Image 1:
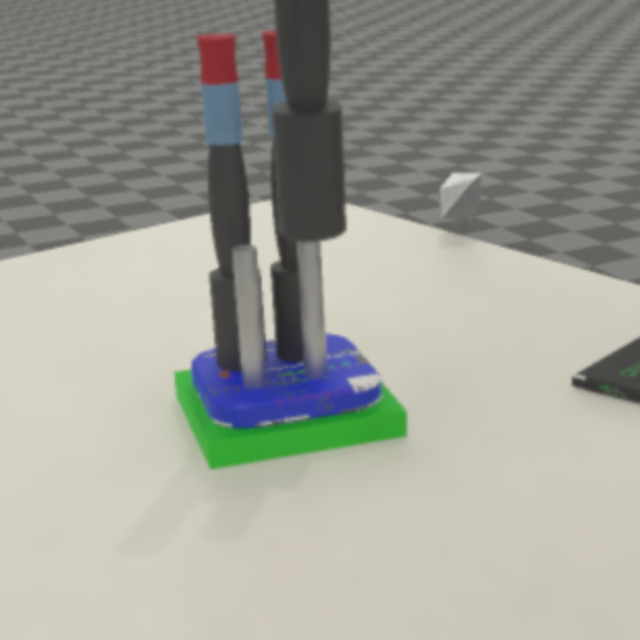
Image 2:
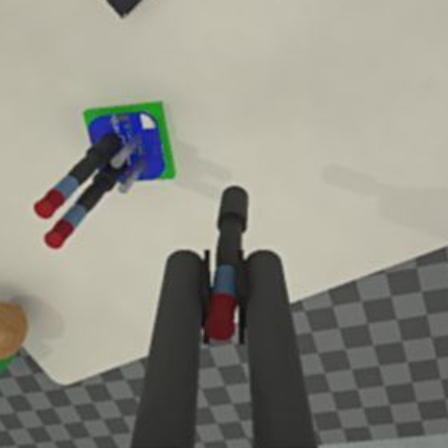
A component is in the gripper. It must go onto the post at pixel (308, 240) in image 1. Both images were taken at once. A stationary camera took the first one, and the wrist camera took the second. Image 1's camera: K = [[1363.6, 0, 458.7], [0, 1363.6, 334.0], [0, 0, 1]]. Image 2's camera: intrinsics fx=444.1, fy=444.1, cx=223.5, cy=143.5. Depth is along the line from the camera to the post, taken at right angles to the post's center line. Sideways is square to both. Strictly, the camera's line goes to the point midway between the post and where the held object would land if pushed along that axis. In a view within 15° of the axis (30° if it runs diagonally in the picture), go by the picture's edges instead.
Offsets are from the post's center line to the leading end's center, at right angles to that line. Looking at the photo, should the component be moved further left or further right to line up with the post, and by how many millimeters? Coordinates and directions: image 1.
Further left, 1.0 mm

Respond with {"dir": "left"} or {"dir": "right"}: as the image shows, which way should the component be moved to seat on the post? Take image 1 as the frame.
{"dir": "left"}

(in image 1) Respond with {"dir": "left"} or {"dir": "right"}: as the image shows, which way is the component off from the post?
{"dir": "right"}

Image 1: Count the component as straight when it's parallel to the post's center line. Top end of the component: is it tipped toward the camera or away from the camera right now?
toward

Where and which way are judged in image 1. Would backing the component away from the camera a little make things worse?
No

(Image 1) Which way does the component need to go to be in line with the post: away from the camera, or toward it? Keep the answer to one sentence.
It needs to go away from the camera.

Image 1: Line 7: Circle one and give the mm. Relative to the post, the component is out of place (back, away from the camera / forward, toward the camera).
Forward, toward the camera, 62.1 mm
